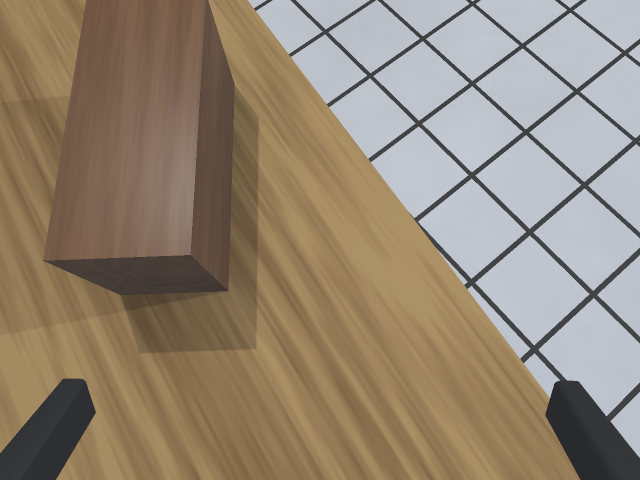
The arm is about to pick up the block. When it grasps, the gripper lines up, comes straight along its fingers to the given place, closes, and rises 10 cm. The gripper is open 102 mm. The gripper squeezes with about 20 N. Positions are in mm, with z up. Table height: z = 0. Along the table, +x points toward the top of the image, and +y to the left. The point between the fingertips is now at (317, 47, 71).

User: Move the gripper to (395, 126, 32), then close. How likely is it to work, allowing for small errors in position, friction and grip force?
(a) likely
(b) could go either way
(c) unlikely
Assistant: a

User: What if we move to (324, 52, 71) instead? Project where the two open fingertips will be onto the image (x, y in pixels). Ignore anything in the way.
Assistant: (71, 365) and (519, 366)

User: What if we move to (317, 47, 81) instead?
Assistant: (64, 398) and (574, 400)

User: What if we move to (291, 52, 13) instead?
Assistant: (150, 476) and (461, 479)
